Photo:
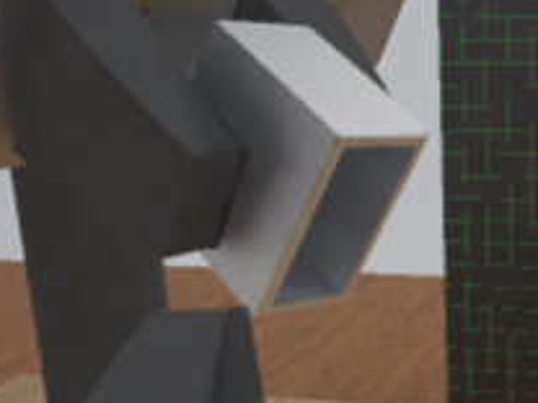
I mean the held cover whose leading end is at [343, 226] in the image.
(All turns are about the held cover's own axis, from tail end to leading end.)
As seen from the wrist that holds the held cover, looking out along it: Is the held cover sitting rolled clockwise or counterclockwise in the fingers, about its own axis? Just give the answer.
Counterclockwise
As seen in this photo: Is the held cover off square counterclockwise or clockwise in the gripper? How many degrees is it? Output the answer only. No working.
Clockwise, 7°
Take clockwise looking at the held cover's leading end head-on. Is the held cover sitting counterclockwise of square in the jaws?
No
